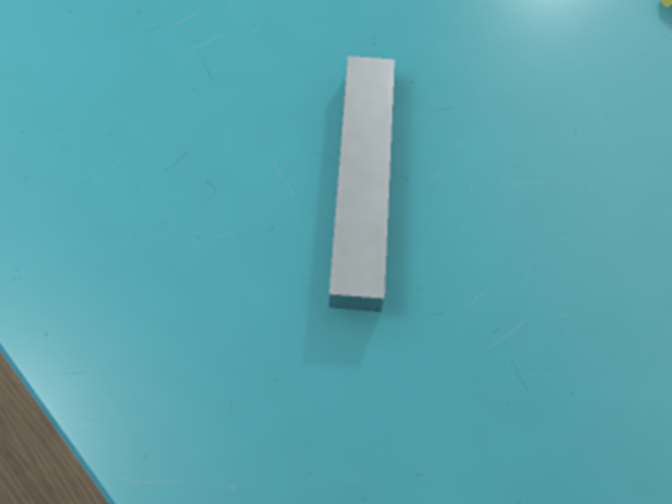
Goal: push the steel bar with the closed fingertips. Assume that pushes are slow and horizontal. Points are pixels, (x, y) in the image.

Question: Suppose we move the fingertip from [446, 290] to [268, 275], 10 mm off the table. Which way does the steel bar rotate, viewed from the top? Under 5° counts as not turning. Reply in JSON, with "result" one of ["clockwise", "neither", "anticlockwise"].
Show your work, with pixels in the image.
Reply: In the image, it goes mostly left.
The center of mass is at [363, 175].
The push's line passes below the center of mass.
Pushing left, below the center of mass, turns it clockwise.
Answer: {"result": "clockwise"}
